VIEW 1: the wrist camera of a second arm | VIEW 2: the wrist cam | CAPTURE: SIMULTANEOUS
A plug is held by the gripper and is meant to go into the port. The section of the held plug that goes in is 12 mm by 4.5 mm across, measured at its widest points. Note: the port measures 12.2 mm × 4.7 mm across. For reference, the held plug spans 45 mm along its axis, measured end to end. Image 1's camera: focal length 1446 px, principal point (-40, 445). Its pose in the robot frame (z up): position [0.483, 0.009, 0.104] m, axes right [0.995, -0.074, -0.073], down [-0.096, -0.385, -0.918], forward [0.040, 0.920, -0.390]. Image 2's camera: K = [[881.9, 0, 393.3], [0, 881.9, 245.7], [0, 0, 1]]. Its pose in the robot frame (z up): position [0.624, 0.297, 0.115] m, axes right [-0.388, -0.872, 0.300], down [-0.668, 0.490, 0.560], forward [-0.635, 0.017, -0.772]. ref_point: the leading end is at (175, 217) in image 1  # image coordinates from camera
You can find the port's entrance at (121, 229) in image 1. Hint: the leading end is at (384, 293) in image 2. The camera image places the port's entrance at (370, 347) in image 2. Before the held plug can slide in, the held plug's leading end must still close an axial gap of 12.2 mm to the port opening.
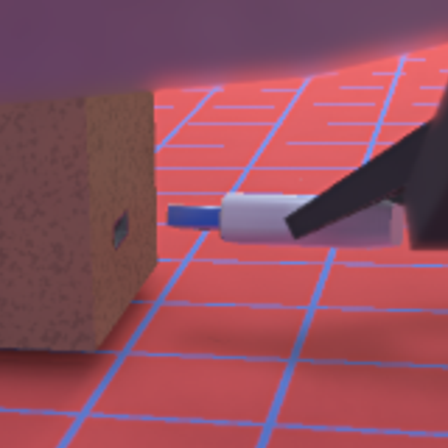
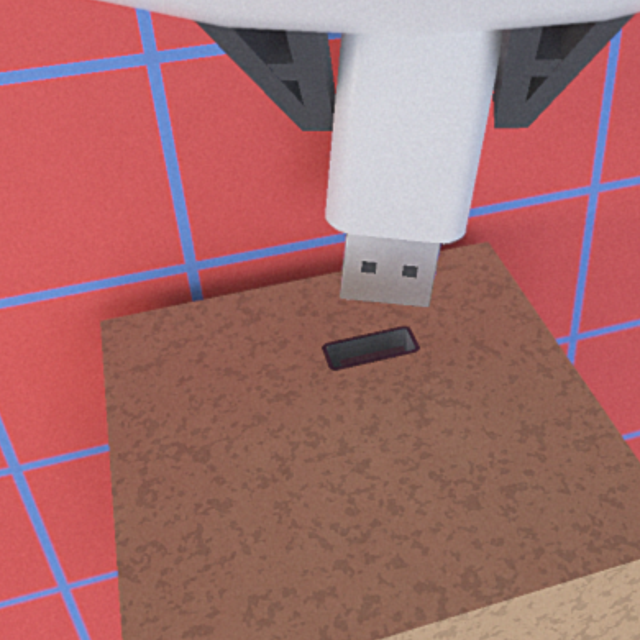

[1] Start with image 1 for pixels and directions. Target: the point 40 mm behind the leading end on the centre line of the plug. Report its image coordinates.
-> (369, 224)

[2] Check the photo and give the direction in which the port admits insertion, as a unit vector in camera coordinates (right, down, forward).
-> [-0.94, -0.06, 0.32]

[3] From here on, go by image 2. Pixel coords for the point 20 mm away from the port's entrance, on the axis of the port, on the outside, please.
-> (365, 235)

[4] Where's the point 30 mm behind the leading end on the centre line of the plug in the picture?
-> (413, 87)

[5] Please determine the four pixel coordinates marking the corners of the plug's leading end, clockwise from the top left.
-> (341, 279), (428, 288), (429, 308), (339, 299)

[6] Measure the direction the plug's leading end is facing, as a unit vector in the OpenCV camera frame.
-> [-0.12, 0.82, 0.56]

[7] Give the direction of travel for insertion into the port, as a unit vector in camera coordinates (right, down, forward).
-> [0.02, 0.81, 0.59]

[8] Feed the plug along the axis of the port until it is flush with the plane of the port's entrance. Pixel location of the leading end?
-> (386, 360)

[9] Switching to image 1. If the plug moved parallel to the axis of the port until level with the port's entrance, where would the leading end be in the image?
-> (119, 216)

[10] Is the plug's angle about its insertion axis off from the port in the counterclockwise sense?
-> No.

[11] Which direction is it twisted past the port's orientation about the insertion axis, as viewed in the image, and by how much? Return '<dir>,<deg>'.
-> clockwise,18

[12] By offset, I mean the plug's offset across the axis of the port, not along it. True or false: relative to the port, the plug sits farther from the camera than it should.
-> False

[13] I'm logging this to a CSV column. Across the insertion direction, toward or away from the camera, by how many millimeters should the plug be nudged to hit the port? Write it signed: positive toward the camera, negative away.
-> -2.2

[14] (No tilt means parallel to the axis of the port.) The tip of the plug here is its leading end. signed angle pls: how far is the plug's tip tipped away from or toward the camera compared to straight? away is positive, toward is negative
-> +8°

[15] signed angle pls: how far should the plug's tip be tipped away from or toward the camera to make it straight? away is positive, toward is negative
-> -8°

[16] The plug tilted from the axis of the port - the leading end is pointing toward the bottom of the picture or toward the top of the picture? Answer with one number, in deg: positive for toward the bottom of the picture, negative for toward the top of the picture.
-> -1

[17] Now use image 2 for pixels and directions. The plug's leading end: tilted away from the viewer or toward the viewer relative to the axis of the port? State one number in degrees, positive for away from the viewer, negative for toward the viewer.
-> -1
